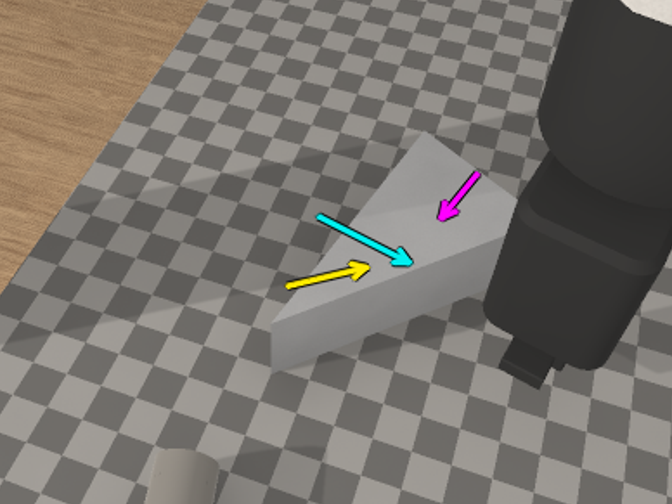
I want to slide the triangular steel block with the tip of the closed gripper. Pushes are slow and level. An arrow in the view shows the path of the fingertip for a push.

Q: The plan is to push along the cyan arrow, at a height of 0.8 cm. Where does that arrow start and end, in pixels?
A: From (319, 216) to (409, 262)

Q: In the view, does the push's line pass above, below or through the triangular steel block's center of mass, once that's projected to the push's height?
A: Through it

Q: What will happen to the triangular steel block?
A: It slides along with almost no turn.
